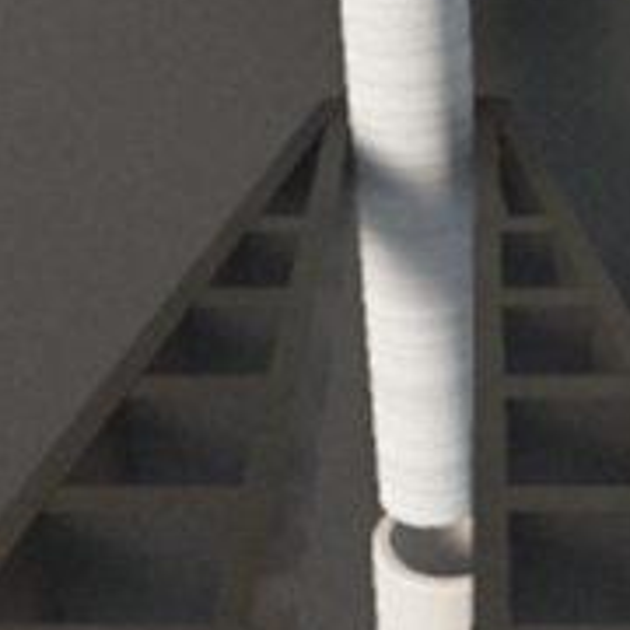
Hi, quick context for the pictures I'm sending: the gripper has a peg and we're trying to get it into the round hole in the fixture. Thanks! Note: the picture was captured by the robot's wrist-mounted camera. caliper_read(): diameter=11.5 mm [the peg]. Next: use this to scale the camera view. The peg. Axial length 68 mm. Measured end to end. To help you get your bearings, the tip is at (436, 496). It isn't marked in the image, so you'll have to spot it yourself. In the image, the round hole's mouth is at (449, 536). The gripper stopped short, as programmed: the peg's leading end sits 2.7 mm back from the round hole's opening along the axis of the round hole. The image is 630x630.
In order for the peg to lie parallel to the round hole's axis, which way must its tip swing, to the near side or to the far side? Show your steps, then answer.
Tip at (436, 496)
50 mm back along its center line: (408, 50)
If it were straight, that would be at (417, 62)
The difference has a component of 14.3 px to the far side
At about 4.05 px/mm, that's 14.3 / 4.05 = 3.5 mm
Its back end leans asin(3.5 / 50) = 4° that way, so its tip points to the near side
So: Far side

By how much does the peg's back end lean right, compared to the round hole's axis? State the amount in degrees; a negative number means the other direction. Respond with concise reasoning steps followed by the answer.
Tip at (436, 496)
50 mm back along its center line: (408, 50)
If it were straight, that would be at (417, 62)
The difference has a component of 9.1 px left
At about 10.86 px/mm, that's 9.1 / 10.86 = 0.8 mm
Its back end leans asin(0.8 / 50) = 1° that way, so its tip points right
So: -1

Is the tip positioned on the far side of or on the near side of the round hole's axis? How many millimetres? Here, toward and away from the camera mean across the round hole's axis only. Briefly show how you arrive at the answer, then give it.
Tip at (436, 496), round hole at (449, 536)
Gap along the axis ≈ 2.7 mm
Pushed straight in, it lands at (436, 516)
Its miss has a component of 20.7 px to the far side
Scale that way ≈ 6.34 px/mm
Offset = 20.7 / 6.34 = 3.3 mm
So: 3.3 mm to the far side

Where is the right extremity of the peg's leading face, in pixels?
(484, 493)

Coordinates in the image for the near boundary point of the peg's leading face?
(437, 526)

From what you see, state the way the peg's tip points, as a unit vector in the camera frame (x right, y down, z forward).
[0.04, 0.92, 0.38]

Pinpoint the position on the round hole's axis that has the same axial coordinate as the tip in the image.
(448, 516)
